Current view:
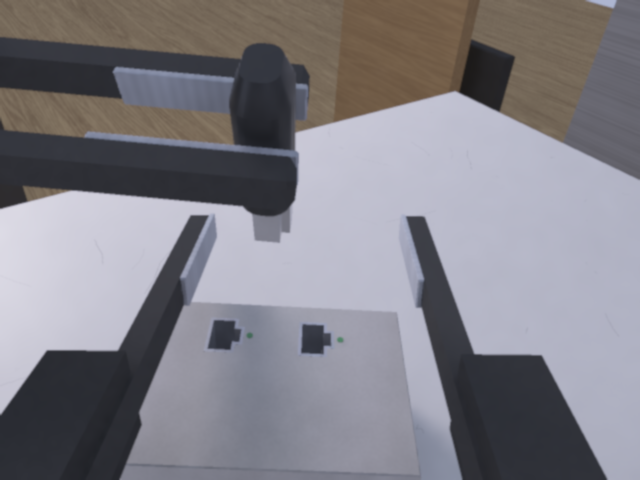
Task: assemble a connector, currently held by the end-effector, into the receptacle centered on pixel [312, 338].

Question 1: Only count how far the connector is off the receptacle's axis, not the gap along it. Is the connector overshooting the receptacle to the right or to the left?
left
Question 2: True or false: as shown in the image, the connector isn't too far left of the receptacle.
False
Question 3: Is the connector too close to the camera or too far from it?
Too far
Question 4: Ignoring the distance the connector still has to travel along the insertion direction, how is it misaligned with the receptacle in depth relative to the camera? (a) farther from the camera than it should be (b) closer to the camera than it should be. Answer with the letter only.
a
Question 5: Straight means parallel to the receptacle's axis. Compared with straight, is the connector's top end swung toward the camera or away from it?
The top end is swung toward the camera.
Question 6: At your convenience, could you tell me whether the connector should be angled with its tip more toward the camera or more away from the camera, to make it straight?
Toward
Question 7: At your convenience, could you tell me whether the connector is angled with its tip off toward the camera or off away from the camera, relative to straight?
Away
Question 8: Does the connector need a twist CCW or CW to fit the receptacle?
It needs a 3° twist CCW.
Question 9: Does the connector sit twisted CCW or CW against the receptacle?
It sits twisted 3° CW.
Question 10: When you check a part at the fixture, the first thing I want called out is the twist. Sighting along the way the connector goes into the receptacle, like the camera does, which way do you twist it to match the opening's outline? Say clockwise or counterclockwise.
counterclockwise
